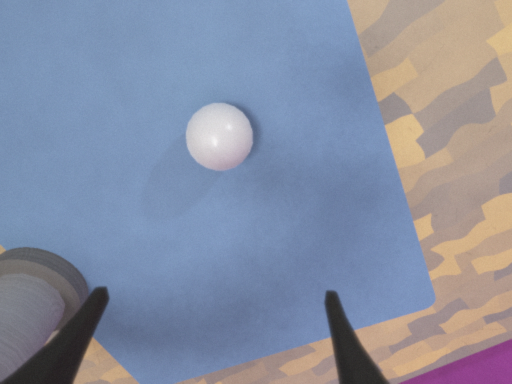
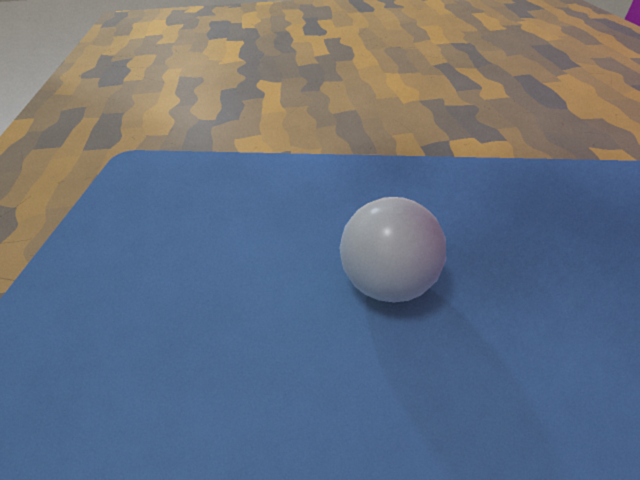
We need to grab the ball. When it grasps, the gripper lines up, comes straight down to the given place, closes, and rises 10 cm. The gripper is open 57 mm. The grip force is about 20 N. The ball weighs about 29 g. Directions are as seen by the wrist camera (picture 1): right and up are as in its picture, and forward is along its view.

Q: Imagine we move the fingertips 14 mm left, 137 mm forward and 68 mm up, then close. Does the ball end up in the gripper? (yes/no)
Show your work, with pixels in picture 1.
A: Open fingertips: (176, 129) and (262, 130)
Their height above the table: 28 mm
Way in: clear.
The fingers overlap it by 17 mm from their tips.
Width at the pads: 41 mm
Once gripped, the pads press on it about 20° from head-on.
Weight: about 29 g
Center of mass: (219, 137), 7 mm horizontally from the middle of where it's gripped
The pads can hold that.
Answer: yes

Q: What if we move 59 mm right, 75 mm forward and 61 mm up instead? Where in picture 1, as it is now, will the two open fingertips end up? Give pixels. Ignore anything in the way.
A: (297, 119) and (416, 121)

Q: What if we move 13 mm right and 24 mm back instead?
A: (122, 327) and (415, 332)

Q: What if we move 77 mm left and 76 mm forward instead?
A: (15, 246) and (133, 248)

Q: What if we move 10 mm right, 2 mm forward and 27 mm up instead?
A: (150, 190) and (362, 193)

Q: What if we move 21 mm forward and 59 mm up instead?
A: (136, 91) and (312, 94)

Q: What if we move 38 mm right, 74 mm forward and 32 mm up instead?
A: (255, 180) and (374, 182)

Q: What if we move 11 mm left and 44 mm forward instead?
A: (127, 259) and (273, 262)
